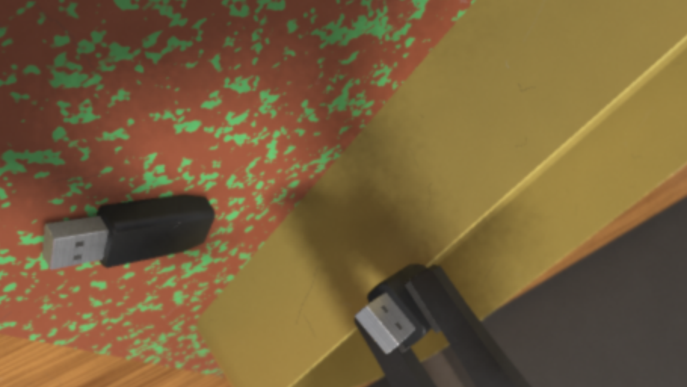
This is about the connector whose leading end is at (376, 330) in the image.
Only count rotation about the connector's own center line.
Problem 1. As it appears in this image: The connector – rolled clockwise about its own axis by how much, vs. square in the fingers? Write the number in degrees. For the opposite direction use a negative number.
-7
